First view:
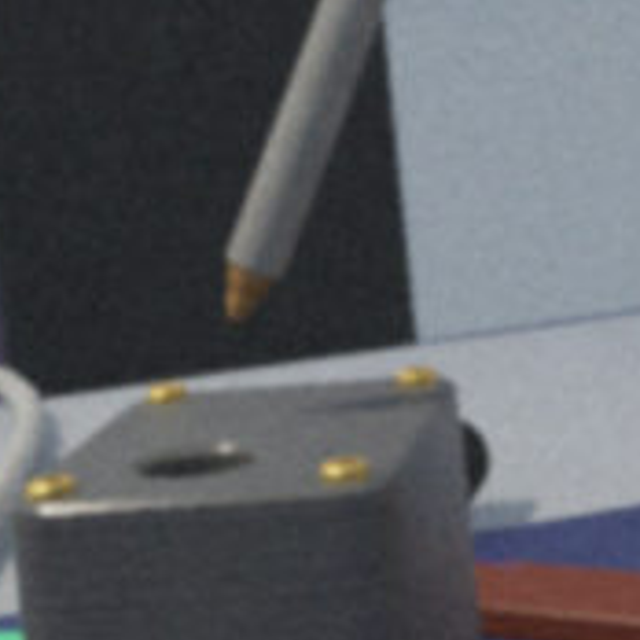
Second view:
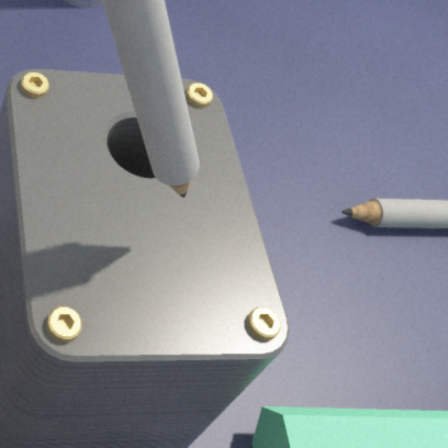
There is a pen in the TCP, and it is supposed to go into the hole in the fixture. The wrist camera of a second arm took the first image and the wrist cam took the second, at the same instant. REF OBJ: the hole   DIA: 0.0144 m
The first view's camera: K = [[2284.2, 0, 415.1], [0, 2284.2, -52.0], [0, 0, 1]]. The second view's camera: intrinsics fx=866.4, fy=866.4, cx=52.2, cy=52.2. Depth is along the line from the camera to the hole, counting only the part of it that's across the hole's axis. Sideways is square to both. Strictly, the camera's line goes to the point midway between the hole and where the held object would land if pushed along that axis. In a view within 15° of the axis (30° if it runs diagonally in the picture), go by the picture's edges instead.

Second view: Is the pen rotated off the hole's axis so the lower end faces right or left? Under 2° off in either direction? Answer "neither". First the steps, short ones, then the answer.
Lower end at [183, 195]
30 mm back along its center line: [155, 87]
If it were straight, that would be at [252, 80]
The difference has a component of 81.1 px left
At about 7.1 px/mm, that's 81.1 / 7.1 = 11.4 mm
Its rear end leans asin(11.4 / 30) = 22° that way, so its lower end points right
So: right

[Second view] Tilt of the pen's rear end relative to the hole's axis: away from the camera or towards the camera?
towards

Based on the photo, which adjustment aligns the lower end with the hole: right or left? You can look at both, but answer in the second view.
left

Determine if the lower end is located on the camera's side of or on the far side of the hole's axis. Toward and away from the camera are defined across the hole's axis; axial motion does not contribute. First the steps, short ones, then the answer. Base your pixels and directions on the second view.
The second view: lower end at [183, 195], hole at [144, 144]
The first view: lower end at [229, 333], hole at [198, 460]
Let g be the gap along the axis, d the offset away from the second view's camera, and s the offset to the right in the second view
s ≈ 10.4 mm
In the second view it looks -4.7 mm out along the axis: 0.66 g + 0.75 d - 0.04 s = -4.7
In the first view it looks 15.2 mm out along the axis: 0.98 g - 0.14 d + 0.17 s = 15.2
Solving: g = 11.5 mm, d = -15.8 mm
So: camera's side
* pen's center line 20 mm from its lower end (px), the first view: [283, 188]
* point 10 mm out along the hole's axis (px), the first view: [190, 377]
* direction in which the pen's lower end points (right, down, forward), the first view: [-0.35, 0.93, 0.10]
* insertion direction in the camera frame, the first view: [0.10, 0.99, 0.01]
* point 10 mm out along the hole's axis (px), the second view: [160, 112]
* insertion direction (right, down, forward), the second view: [-0.22, 0.67, 0.71]
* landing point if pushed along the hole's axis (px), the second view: [161, 231]
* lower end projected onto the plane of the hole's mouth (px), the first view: [238, 423]
